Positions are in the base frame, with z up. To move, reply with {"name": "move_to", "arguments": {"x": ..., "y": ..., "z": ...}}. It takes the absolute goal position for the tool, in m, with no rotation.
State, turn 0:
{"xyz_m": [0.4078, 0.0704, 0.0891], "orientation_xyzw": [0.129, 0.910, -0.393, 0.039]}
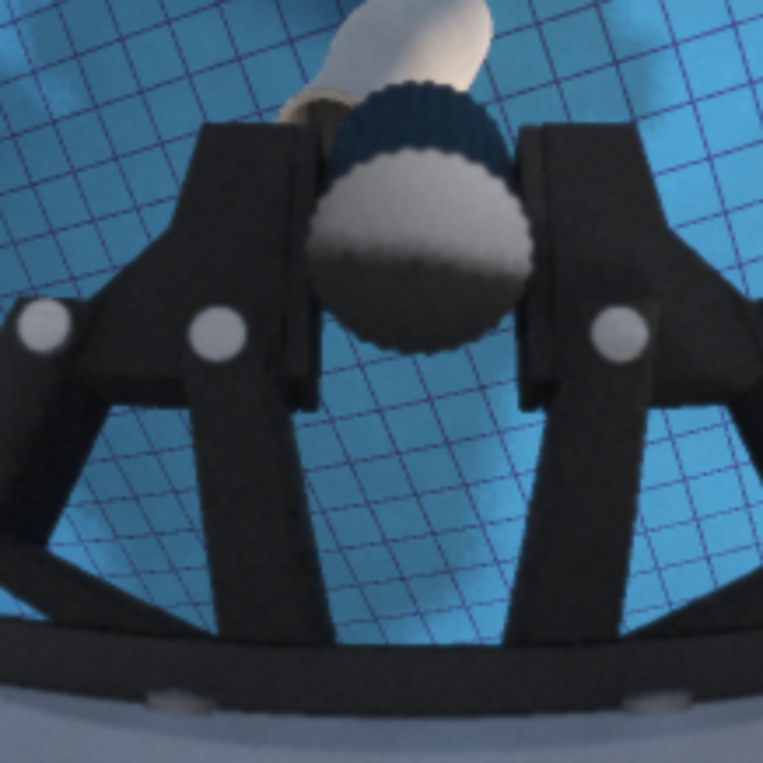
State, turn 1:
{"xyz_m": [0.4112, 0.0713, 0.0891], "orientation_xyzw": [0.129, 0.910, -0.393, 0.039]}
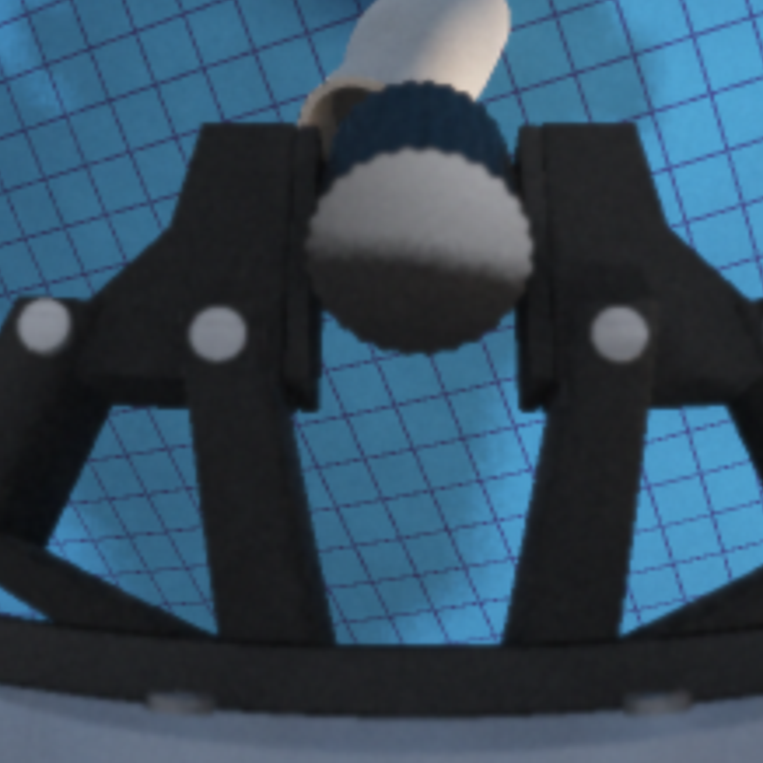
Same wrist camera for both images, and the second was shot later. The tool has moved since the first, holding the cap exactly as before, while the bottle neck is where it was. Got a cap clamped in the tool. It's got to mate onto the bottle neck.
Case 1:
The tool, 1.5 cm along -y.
{"name": "move_to", "arguments": {"x": 0.4112, "y": 0.0563, "z": 0.0891}}
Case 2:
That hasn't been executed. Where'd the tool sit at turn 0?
[0.4078, 0.0704, 0.0891]
